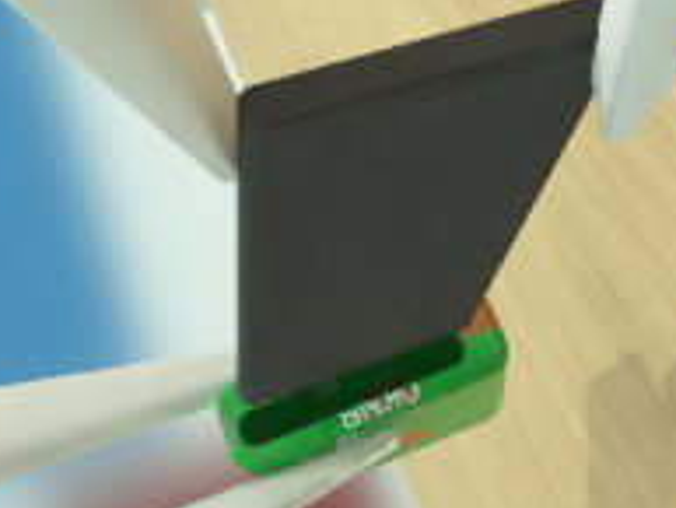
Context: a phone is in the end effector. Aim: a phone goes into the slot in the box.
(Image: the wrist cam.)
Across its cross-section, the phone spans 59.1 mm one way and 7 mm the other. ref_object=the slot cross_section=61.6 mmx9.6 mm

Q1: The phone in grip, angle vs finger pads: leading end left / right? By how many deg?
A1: 11 degrees left

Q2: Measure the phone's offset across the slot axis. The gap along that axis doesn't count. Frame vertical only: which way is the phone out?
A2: Toward the top

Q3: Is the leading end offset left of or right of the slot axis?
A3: Right

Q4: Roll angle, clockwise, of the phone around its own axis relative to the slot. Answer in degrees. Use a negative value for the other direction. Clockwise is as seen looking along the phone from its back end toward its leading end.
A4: 0

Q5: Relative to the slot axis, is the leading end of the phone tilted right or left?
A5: Left

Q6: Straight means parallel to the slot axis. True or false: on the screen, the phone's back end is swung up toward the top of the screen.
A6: True

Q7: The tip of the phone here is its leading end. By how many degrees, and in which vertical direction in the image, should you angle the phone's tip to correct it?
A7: 5° up

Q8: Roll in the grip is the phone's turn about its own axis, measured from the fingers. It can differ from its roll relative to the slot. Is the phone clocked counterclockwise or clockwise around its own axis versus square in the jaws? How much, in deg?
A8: 17 degrees counterclockwise

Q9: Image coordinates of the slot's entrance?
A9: (352, 388)

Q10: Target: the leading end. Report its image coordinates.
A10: (356, 354)

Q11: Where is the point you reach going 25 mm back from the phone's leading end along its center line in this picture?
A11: (367, 319)

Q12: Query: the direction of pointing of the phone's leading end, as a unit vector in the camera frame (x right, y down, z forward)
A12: [-0.12, 0.50, 0.86]

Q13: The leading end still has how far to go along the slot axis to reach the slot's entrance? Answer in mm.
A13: Can't tell exactly when looking along the axis: about 8 to 38 mm. A look from the side would settle it.

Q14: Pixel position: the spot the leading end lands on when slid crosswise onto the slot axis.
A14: (343, 370)

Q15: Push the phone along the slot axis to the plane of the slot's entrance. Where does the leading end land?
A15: (364, 372)

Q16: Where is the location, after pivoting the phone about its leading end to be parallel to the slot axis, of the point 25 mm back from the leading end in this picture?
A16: (346, 328)
